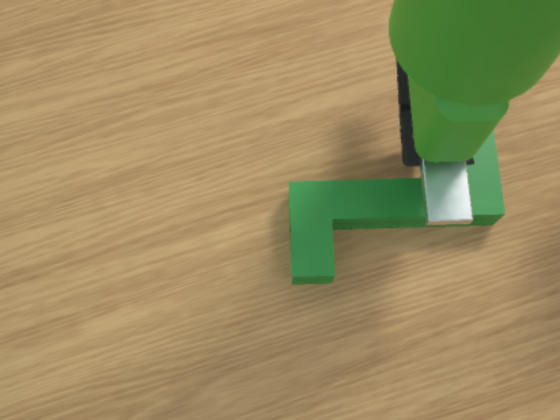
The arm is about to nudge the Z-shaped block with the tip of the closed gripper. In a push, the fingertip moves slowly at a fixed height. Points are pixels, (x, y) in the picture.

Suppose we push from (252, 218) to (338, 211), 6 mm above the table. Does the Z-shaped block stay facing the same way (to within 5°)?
Yes

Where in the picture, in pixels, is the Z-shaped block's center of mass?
(392, 203)

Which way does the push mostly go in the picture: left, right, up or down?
right
